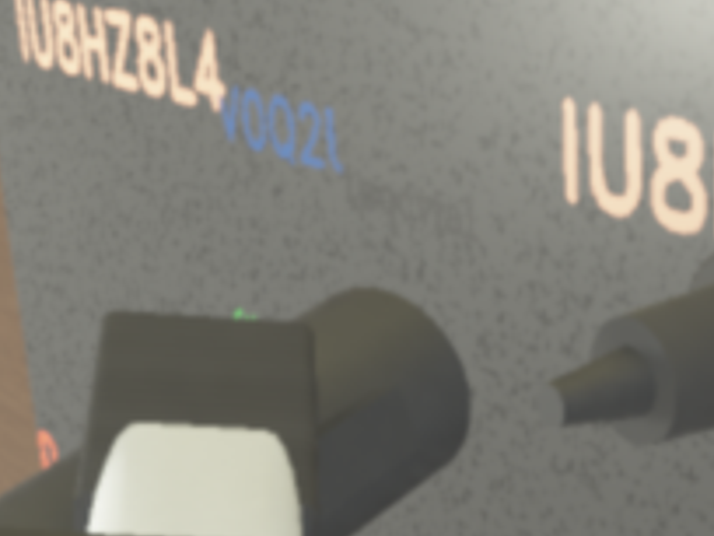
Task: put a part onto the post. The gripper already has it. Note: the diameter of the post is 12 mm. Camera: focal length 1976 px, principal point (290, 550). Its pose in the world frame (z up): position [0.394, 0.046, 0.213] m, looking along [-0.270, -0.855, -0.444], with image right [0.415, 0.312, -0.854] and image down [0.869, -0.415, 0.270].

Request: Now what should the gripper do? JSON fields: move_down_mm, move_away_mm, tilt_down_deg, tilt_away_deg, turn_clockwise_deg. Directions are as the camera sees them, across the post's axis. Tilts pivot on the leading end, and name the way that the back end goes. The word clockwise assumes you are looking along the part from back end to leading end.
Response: {"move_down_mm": 5.3, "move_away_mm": -0.5, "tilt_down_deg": -13, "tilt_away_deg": 18, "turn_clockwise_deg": 0}

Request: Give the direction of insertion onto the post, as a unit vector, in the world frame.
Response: [0.00, 0.00, -1.00]

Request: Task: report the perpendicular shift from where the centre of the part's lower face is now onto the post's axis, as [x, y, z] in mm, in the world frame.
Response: [5.1, -1.5, 0.0]

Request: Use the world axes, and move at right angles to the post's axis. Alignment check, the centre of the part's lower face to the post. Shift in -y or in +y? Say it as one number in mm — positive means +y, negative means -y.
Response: -1.5

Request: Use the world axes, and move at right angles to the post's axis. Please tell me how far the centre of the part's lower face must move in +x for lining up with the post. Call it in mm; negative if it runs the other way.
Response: 5.1

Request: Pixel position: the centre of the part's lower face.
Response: (386, 382)

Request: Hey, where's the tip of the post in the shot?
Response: (550, 406)

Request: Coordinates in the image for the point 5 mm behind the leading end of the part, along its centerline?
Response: (348, 407)

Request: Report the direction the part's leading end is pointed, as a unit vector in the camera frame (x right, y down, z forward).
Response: [0.60, -0.44, 0.67]

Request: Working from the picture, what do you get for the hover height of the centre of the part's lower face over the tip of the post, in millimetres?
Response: 13.5

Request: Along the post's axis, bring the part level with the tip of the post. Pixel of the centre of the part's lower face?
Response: (528, 342)
